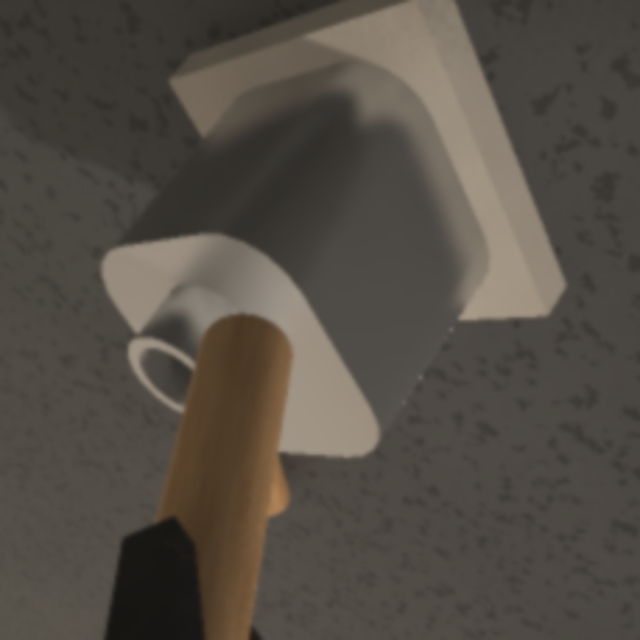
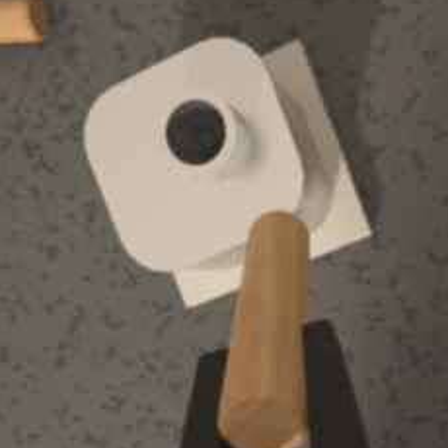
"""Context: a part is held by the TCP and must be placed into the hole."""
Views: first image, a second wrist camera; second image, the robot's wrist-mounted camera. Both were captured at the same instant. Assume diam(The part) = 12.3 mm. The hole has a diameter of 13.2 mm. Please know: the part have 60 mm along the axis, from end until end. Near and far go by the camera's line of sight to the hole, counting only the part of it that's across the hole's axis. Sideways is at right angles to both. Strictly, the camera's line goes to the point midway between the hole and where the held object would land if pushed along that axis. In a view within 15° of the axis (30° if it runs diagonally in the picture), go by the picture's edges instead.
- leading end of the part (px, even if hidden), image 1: [247, 349]
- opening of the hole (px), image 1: [173, 379]
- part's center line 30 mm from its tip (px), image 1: [213, 513]
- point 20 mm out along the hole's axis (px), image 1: [101, 475]
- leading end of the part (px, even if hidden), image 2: [279, 237]
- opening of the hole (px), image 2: [195, 132]
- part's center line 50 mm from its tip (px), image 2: [267, 385]
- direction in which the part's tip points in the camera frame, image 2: [0.02, -0.57, 0.82]
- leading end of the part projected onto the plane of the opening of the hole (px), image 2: [283, 238]
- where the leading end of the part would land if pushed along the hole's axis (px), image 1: [263, 327]

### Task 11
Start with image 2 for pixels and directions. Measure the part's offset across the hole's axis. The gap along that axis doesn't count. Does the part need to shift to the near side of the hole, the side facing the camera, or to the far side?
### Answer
far

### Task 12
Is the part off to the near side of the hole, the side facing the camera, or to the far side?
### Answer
near

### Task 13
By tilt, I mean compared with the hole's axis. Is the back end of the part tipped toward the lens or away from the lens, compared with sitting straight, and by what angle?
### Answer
Toward the lens, 20.2°

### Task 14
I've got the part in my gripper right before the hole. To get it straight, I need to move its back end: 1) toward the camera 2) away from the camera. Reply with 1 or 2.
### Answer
2

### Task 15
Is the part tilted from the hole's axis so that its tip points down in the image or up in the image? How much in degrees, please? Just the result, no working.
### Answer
up, 21.0°

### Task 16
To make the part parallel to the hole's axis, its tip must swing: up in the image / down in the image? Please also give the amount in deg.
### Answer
down, 21.0°

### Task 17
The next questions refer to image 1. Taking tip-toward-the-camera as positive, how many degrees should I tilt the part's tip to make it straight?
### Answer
25.0 degrees

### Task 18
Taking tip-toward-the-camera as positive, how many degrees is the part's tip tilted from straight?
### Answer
-25.0 degrees

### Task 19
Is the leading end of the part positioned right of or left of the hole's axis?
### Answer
right

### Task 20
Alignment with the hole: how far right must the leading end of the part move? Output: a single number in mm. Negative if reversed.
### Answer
-5.7
